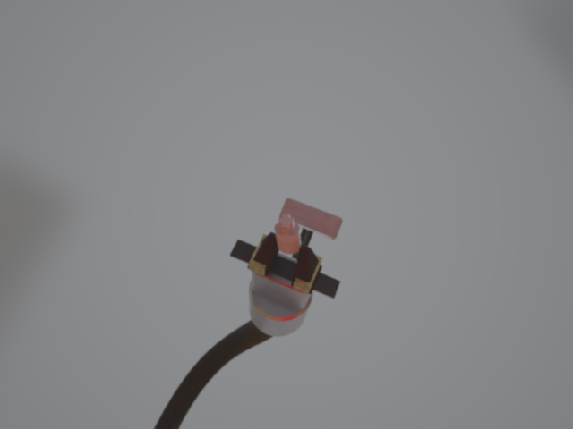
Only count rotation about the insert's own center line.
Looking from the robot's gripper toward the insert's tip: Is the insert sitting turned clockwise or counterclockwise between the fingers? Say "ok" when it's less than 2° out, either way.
Clockwise

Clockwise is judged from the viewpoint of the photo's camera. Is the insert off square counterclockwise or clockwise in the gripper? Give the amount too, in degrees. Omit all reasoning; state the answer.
Counterclockwise, 19°

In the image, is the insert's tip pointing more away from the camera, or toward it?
Toward

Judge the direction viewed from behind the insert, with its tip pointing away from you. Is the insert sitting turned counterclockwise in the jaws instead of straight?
No
